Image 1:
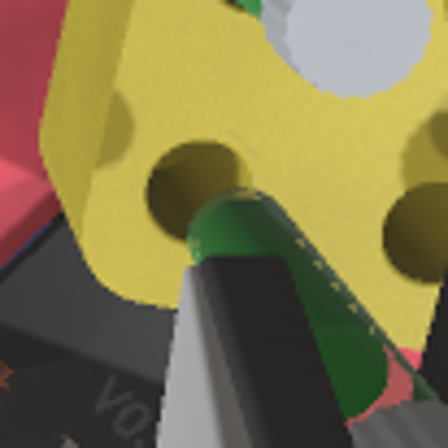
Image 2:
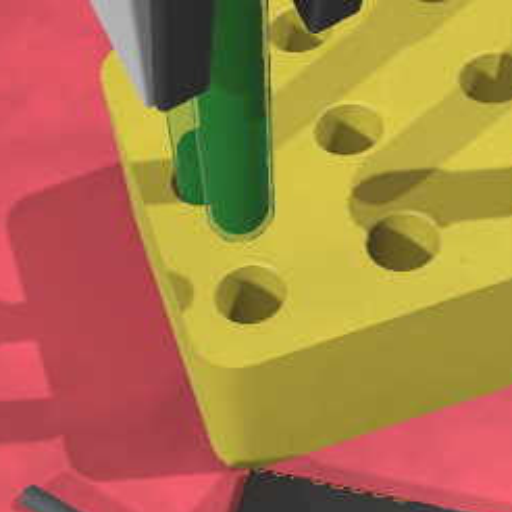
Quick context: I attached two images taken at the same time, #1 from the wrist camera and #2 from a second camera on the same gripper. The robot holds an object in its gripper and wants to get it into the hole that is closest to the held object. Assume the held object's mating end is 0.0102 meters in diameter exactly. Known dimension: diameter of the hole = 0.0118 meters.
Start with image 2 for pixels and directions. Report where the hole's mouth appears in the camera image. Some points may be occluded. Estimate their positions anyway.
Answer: (249, 292)

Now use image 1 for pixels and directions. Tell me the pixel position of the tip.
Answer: (236, 232)

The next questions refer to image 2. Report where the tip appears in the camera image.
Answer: (241, 217)

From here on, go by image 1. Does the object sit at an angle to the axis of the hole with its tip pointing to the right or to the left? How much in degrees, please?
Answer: 0°

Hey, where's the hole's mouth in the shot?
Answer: (200, 192)

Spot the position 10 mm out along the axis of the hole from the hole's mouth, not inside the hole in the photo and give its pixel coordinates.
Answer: (222, 224)

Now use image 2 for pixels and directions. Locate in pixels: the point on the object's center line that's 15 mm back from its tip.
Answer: (233, 129)

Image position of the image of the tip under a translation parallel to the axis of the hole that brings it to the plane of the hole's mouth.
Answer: (247, 287)

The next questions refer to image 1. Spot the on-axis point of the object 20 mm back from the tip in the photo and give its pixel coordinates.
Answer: (293, 312)

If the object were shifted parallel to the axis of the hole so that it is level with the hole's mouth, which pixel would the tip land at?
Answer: (201, 183)
